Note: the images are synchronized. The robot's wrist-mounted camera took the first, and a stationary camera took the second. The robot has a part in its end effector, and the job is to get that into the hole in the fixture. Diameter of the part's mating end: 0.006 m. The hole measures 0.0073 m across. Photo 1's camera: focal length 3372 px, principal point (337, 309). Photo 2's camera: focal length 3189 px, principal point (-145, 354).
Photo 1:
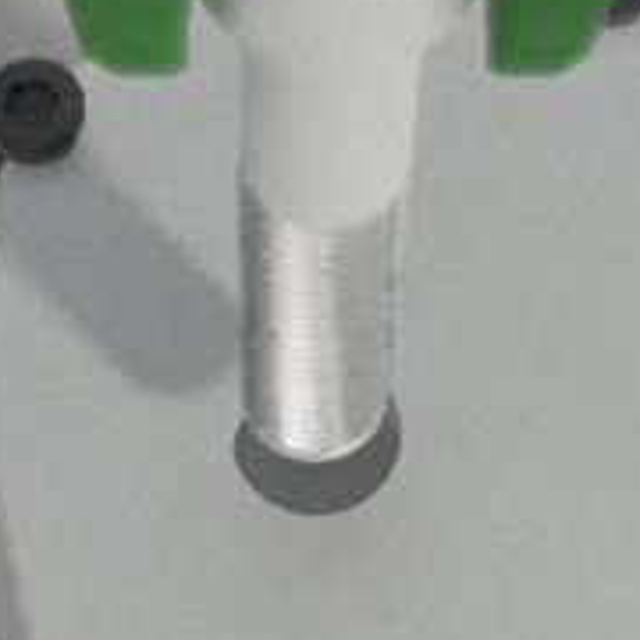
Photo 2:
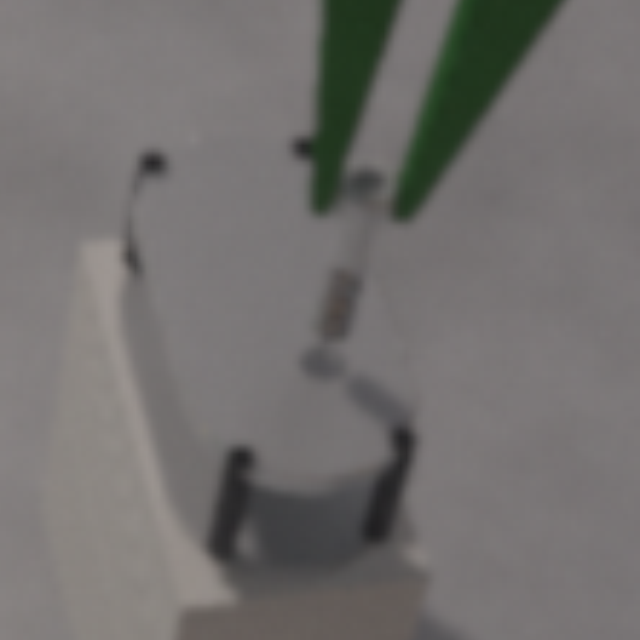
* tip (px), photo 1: (313, 395)
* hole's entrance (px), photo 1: (316, 432)
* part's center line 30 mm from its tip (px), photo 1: (331, 24)
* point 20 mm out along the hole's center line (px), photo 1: (312, 278)
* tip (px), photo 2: (331, 329)
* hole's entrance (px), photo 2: (323, 363)
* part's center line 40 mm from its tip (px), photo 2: (367, 183)
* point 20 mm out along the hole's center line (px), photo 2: (343, 284)
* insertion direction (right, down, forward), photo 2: [-0.04, 0.62, 0.79]
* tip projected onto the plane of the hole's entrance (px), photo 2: (323, 359)
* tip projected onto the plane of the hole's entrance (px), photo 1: (314, 449)

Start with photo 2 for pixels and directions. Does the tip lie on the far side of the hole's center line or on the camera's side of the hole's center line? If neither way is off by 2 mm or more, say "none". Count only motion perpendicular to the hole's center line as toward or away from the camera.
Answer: none

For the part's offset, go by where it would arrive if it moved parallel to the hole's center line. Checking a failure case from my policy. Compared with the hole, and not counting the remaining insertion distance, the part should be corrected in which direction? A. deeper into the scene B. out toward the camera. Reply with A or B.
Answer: B

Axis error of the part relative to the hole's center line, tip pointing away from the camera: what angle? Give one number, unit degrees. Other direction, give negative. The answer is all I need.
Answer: 6

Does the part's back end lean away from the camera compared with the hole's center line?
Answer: no
